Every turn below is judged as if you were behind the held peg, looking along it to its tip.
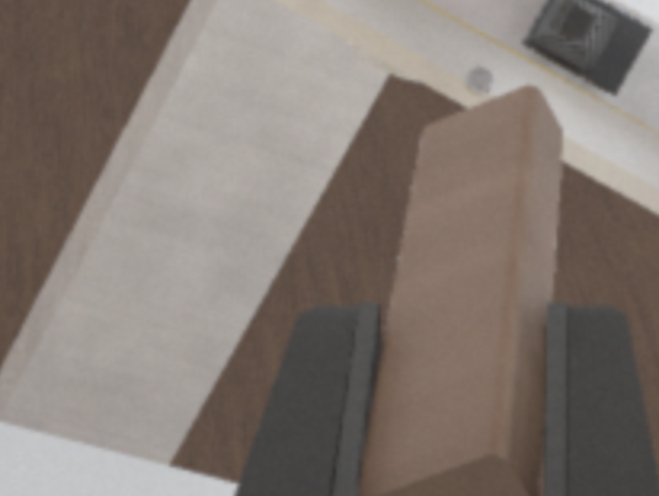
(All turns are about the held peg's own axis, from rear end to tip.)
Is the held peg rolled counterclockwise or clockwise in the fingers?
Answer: Counterclockwise
